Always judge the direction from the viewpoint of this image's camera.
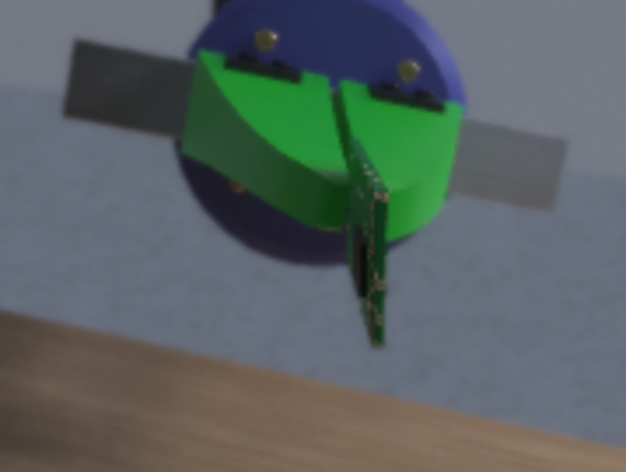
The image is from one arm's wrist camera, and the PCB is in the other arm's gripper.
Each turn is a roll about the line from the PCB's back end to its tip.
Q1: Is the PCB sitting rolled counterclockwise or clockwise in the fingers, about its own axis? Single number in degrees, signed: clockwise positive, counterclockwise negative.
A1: -10
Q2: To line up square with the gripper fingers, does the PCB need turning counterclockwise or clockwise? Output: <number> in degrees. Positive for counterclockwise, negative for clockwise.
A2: -10
